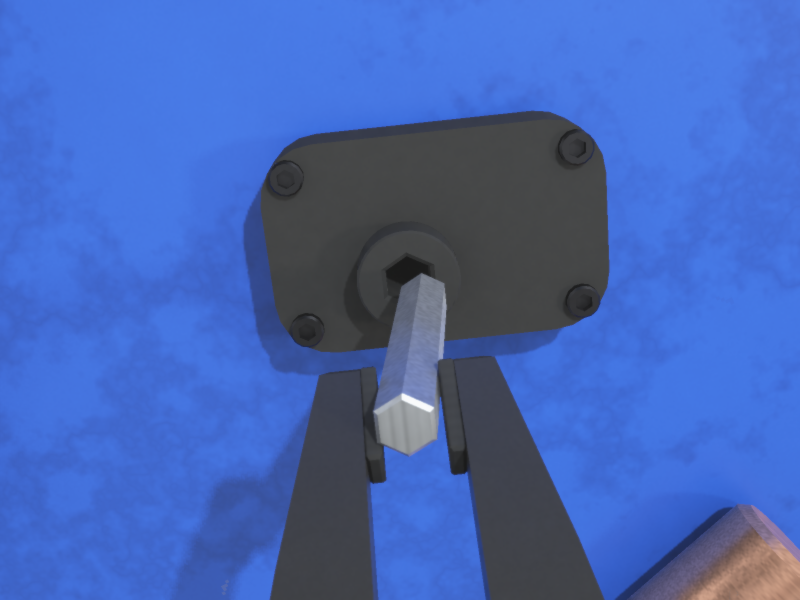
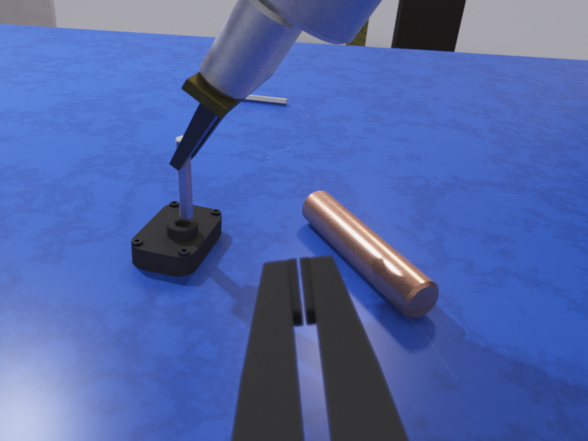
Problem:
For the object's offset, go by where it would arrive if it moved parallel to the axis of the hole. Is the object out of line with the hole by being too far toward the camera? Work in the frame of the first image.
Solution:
No
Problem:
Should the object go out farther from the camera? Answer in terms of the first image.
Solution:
No
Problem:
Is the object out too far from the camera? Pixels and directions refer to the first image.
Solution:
Yes
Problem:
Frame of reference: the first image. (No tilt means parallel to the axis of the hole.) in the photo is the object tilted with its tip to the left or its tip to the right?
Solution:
right
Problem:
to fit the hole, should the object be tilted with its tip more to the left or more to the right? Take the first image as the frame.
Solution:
left
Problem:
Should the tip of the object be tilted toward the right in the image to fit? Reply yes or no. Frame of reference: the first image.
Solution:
no
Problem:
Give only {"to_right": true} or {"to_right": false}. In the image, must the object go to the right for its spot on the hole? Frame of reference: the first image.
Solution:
{"to_right": false}
